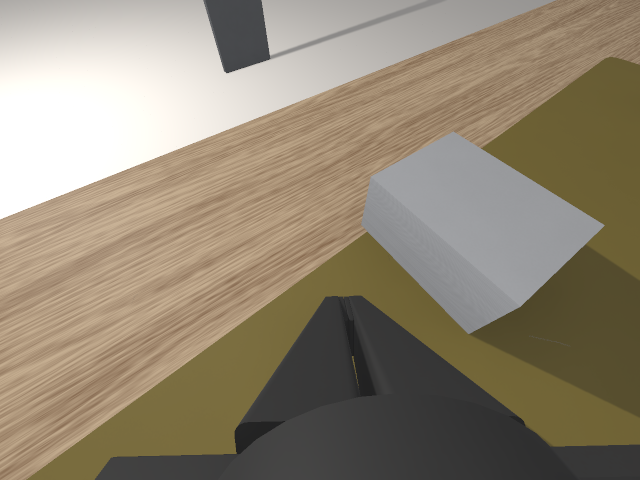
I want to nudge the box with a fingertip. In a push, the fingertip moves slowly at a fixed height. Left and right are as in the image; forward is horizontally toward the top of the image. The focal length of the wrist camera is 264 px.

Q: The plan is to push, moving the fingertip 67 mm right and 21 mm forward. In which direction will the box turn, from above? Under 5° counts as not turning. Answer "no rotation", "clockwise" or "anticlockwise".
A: anticlockwise

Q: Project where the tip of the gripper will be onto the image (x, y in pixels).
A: [479, 270]

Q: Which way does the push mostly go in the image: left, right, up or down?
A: right

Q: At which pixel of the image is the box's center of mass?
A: [460, 225]

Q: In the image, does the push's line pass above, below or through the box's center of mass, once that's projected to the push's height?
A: Below it
